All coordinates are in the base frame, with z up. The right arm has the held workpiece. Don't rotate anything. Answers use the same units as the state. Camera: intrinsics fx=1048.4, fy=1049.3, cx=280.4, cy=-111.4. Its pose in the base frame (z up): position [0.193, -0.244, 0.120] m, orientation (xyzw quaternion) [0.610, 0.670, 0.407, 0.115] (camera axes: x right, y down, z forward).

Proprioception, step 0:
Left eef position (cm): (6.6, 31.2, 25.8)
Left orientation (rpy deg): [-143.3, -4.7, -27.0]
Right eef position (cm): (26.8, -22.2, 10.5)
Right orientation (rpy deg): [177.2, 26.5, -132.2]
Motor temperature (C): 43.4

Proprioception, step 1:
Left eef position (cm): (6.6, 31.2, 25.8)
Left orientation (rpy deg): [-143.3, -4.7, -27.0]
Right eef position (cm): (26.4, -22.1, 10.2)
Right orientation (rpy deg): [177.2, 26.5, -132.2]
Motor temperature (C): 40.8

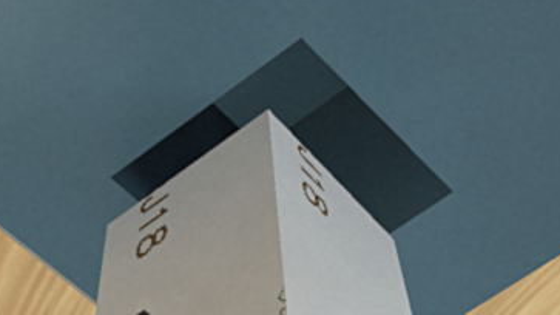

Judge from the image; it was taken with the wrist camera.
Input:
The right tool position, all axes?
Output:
(26.4, -22.1, 10.2)

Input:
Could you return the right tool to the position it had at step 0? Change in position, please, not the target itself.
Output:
(0.4, -0.1, 0.3)

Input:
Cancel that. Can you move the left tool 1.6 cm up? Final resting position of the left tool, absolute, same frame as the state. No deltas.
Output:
(6.6, 31.2, 27.4)
